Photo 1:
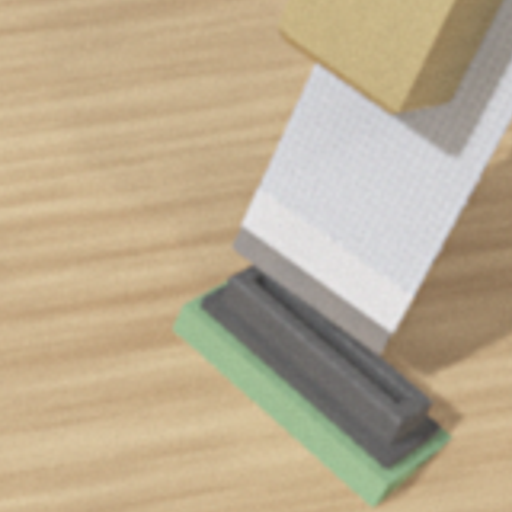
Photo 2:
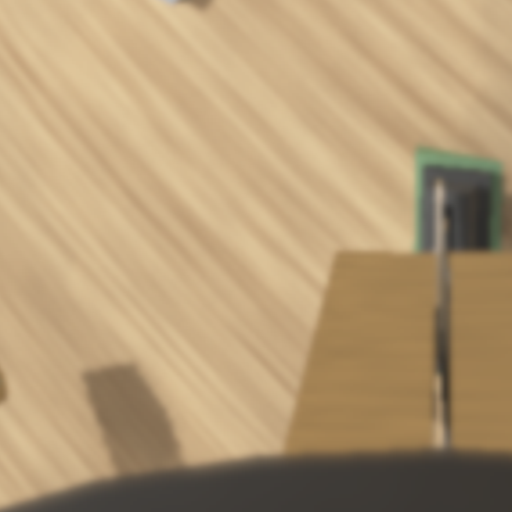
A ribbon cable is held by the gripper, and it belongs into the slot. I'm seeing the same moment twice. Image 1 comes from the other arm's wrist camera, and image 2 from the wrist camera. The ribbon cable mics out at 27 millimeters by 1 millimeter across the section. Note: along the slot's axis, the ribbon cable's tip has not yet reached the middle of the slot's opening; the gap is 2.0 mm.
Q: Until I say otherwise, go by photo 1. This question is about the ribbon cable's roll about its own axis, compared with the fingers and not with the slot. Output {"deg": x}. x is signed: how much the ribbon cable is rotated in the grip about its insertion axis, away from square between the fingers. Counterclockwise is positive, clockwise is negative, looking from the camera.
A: {"deg": 4}
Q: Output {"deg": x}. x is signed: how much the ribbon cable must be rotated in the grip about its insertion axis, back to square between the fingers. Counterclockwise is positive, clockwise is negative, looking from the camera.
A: {"deg": -4}
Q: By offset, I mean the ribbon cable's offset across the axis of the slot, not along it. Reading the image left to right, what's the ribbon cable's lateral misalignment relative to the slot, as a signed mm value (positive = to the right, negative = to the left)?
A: -5 mm
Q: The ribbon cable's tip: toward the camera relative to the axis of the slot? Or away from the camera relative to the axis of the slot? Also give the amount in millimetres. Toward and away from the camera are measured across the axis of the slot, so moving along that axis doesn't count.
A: 3 mm away
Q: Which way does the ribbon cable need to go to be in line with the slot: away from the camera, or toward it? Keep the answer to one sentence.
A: It needs to go toward the camera.
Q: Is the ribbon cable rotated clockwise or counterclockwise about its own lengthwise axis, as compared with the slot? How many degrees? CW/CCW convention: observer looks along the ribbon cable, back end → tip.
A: 5° counterclockwise
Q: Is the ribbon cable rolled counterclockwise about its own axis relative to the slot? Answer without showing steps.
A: Yes
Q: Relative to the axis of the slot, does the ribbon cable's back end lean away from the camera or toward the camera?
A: Away
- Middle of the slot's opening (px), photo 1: [330, 336]
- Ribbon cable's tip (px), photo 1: [305, 300]
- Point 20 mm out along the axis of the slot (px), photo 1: [373, 229]
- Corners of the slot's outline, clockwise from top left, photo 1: [253, 279], [265, 273], [409, 395], [399, 403]
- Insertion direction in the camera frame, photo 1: [-0.20, 0.60, 0.78]
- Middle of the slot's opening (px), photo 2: [445, 285]
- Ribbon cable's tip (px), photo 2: [444, 257]
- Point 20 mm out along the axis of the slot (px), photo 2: [409, 335]
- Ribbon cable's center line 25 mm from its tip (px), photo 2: [444, 317]
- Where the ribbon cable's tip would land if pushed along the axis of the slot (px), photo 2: [447, 253]
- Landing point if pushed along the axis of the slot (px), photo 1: [301, 310]
